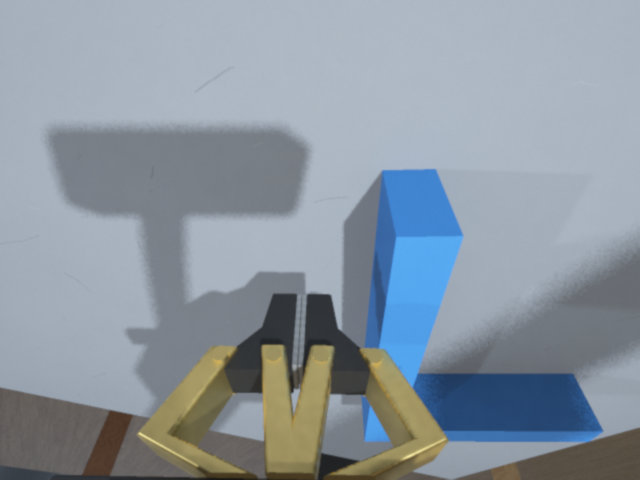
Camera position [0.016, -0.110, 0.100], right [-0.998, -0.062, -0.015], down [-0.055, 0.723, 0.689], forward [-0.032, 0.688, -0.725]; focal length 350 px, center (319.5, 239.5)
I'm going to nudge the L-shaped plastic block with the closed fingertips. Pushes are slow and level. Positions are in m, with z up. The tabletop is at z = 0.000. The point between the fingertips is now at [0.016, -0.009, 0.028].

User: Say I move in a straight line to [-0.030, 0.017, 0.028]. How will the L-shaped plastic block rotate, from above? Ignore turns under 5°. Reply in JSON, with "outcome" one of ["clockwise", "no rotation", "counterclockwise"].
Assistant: {"outcome": "clockwise"}

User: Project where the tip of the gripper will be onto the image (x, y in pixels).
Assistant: [414, 350]

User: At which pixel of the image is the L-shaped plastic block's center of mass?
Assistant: [434, 372]
